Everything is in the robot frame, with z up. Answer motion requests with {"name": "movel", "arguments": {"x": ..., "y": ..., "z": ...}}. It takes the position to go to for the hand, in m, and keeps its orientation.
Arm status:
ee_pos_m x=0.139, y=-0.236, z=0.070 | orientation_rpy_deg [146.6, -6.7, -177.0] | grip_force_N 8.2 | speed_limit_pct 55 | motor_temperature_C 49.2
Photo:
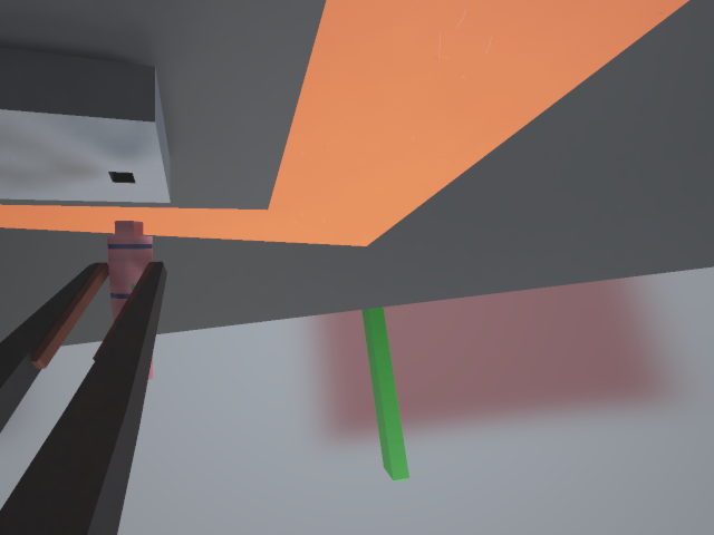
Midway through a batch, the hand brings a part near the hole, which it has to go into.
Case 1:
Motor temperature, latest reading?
49.2 C

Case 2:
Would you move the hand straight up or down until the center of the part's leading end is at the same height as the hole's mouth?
{"name": "movel", "arguments": {"x": 0.139, "y": -0.236, "z": 0.053}}

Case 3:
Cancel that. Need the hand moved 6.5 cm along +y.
{"name": "movel", "arguments": {"x": 0.139, "y": -0.171, "z": 0.070}}
